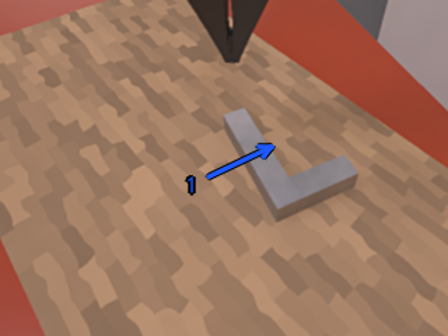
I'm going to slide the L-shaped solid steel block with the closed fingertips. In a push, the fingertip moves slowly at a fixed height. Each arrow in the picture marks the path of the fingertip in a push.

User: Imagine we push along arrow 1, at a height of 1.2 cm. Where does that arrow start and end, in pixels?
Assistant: From (208, 176) to (271, 147)

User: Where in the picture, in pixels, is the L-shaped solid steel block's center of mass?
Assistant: (279, 167)

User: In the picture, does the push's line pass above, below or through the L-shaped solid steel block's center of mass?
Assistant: Above it

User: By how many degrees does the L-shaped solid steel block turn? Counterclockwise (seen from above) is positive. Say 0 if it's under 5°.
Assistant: -28
